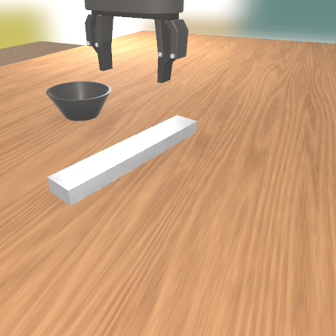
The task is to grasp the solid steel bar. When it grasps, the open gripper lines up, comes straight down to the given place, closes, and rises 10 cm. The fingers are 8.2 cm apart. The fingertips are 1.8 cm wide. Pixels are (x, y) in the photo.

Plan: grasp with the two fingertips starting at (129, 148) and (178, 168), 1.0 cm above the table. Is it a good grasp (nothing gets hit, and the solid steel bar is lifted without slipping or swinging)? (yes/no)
no
